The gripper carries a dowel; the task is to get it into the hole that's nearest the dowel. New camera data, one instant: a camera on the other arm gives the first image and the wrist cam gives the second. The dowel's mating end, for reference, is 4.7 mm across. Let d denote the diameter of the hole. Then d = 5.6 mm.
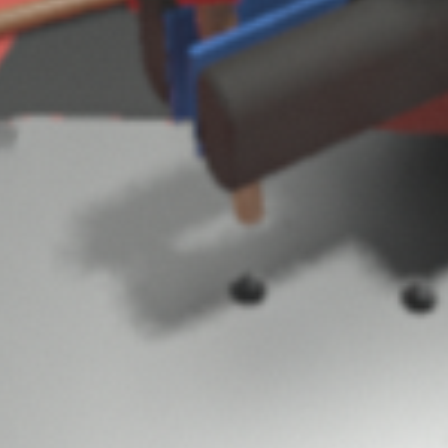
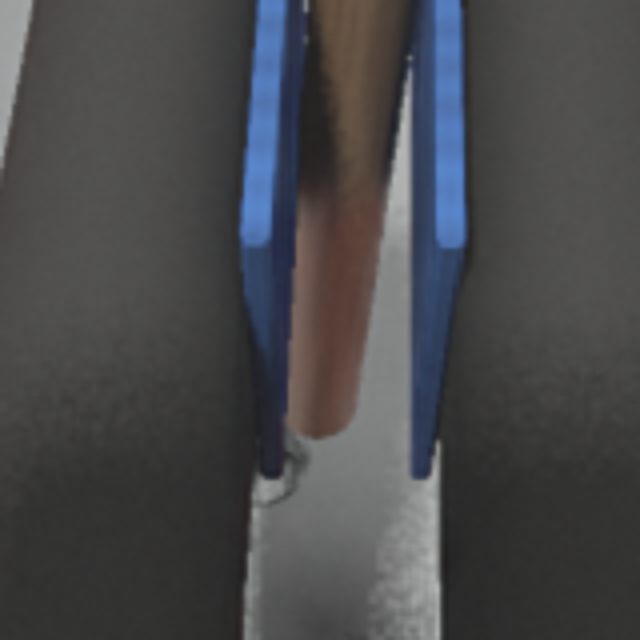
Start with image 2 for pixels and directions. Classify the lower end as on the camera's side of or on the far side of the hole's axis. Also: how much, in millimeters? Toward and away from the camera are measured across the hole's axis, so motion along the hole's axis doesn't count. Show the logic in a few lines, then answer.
Image 2: lower end at [316, 405], hole at [261, 458]
Image 1: lower end at [250, 214], hole at [247, 289]
Let g be the gap along the axis, d the offset away from image 2's camera, and s the offset to the right in image 2
s ≈ 3.6 mm
In image 2 it looks 2.5 mm out along the axis: 0.37 g + 0.93 d - 0.04 s = 2.5
In image 1 it looks 11.2 mm out along the axis: 0.5 g - 0.5 d + 0.7 s = 11.2
Solving: g = 14.5 mm, d = -2.9 mm
=> camera's side, 2.9 mm
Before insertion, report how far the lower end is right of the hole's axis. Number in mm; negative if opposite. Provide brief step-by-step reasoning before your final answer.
Lower end at [316, 405], hole at [261, 458]
Gap along the axis ≈ 14.5 mm
Pushed straight in, it lands at [317, 495]
Its miss has a component of 54.9 px right
Scale that way ≈ 15.41 px/mm
Offset = 54.9 / 15.41 = 3.6 mm
=> 3.6
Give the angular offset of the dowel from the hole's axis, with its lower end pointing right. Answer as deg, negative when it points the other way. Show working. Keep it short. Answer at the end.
Lower end at [316, 405]
30 mm back along its center line: [354, 78]
If it were straight, that would be at [314, 123]
The difference has a component of 44.0 px right
At about 22.88 px/mm, that's 44.0 / 22.88 = 1.9 mm
Its back end leans asin(1.9 / 30) = 4° that way, so its lower end points left
=> -4
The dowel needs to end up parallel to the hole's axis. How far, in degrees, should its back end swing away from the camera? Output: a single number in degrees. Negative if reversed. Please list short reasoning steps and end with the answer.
Lower end at [316, 405]
30 mm back along its center line: [354, 78]
If it were straight, that would be at [314, 123]
The difference has a component of 45.1 px away from the camera
At about 19.06 px/mm, that's 45.1 / 19.06 = 2.4 mm
Its back end leans asin(2.4 / 30) = 5° that way, so its lower end points towards the camera
=> -5
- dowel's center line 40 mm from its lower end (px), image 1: [219, 29]
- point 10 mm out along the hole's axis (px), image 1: [248, 256]
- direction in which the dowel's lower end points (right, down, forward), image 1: [0.11, 0.52, 0.85]
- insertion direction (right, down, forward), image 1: [0.01, 0.52, 0.86]
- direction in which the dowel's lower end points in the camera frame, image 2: [-0.13, 0.69, 0.72]
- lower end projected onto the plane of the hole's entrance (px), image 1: [249, 264]
